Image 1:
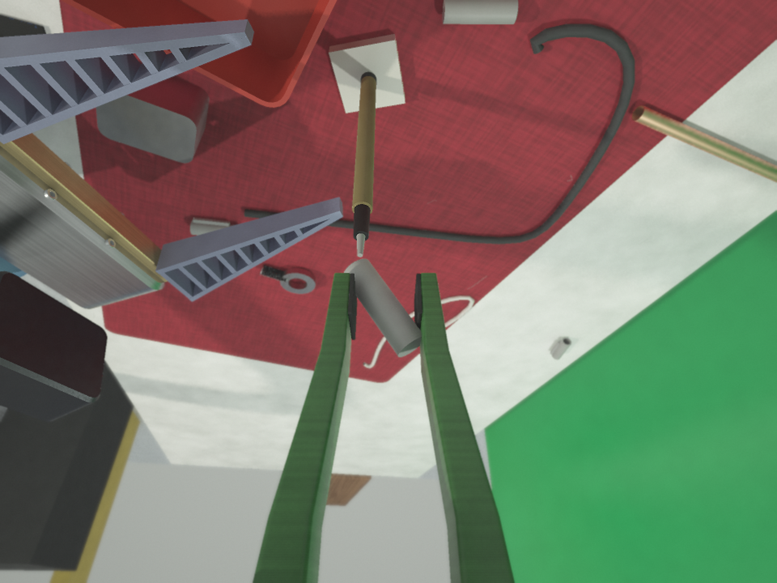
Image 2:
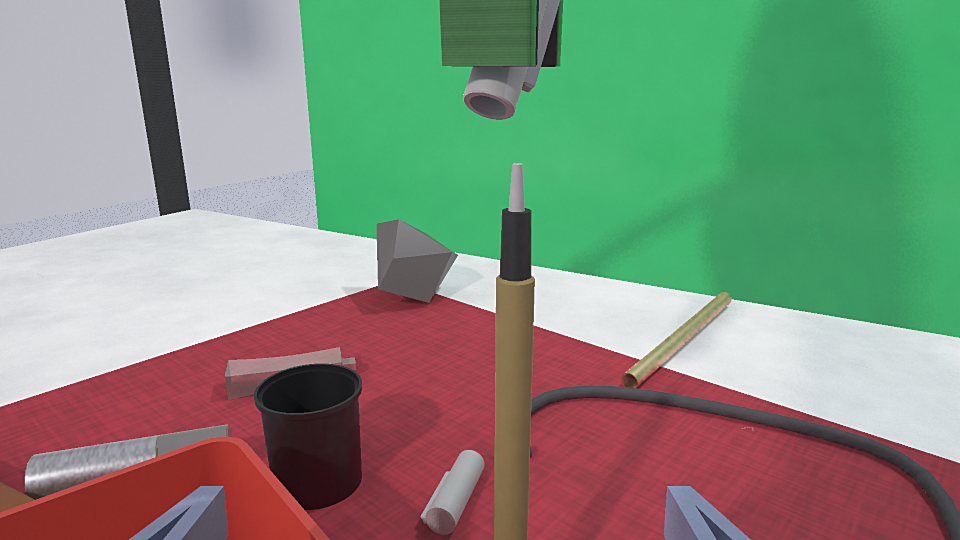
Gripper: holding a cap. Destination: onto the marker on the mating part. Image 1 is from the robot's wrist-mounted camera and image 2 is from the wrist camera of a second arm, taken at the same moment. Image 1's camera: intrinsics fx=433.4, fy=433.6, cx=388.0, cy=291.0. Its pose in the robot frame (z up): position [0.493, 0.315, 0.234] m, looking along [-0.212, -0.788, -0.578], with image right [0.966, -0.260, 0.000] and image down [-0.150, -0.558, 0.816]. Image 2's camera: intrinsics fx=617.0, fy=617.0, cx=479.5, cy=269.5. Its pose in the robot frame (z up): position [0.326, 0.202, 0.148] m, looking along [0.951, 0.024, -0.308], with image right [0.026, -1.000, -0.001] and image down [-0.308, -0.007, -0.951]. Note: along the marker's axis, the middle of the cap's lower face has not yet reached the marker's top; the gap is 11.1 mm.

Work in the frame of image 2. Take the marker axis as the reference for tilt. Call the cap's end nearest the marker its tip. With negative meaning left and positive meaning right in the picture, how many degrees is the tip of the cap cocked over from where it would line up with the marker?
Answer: -14.8°
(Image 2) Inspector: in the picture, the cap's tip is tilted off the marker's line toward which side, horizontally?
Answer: Left
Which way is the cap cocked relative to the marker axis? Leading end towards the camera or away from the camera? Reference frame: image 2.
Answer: Towards
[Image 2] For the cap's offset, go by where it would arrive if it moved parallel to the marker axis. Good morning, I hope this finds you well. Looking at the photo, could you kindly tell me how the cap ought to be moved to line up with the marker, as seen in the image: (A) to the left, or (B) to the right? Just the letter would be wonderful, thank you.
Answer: B
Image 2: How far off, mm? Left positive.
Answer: 6 mm
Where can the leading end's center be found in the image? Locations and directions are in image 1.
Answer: [355, 268]
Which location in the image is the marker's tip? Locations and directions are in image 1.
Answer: [360, 255]
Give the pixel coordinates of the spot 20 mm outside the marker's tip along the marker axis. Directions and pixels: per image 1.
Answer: [357, 299]
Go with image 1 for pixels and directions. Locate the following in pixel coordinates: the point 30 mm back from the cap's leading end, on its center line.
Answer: [404, 336]
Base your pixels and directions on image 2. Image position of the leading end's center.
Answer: [488, 106]
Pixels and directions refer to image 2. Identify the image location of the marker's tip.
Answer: [517, 164]
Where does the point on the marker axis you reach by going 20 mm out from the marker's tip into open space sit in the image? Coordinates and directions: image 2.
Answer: [519, 58]
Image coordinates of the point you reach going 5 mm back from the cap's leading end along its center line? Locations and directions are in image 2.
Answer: [495, 84]
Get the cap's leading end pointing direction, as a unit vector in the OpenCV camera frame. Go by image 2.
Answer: [-0.27, 0.94, -0.21]
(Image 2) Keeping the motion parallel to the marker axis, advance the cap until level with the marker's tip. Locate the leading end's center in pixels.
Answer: [488, 163]
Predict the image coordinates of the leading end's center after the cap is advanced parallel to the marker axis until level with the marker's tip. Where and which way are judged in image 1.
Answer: [357, 244]
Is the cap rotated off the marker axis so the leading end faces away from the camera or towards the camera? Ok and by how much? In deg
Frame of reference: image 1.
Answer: Towards, 5.0°
